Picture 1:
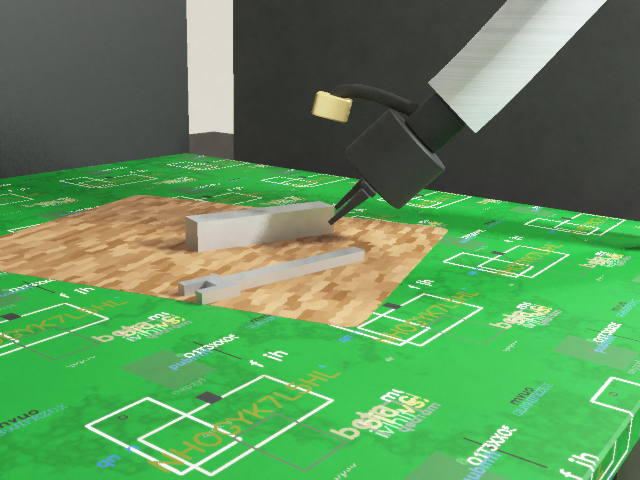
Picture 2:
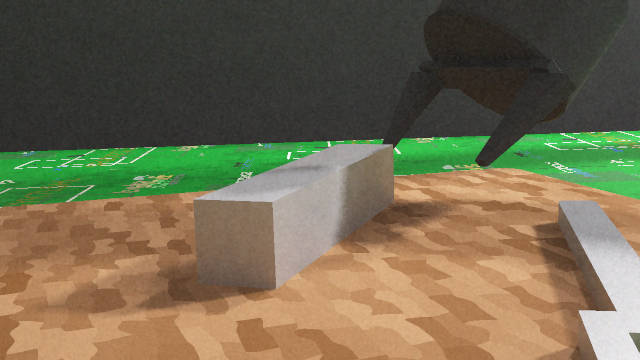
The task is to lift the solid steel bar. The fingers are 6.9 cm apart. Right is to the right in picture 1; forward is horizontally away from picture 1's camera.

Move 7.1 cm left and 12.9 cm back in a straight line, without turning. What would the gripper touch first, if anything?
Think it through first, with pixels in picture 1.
Path of the gripper's tip: [332, 215] to [255, 246]
Height above the table: 2.7 cm to 2.7 cm
After 0.4 cm, a finger hits the solid steel bar at [333, 207].
Answer: The solid steel bar
